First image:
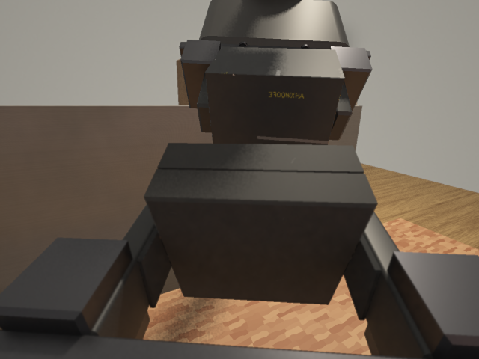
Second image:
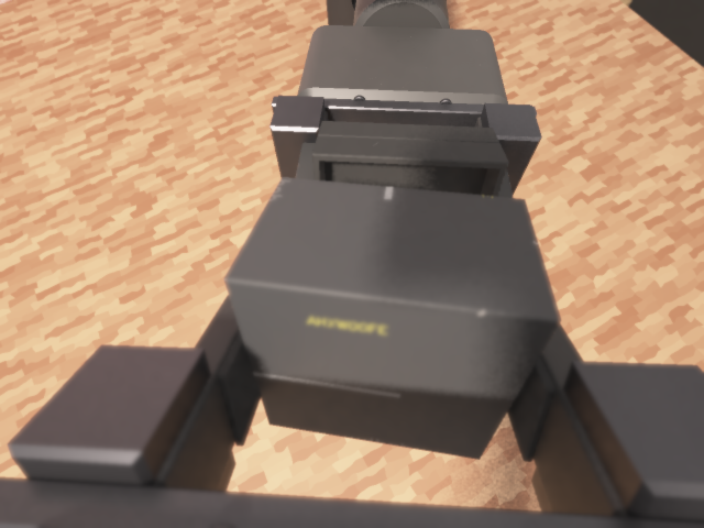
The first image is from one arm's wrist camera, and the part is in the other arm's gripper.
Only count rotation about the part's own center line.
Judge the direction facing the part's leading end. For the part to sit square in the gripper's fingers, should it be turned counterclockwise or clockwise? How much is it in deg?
clockwise, 3°
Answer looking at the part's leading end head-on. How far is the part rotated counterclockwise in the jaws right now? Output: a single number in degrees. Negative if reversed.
3
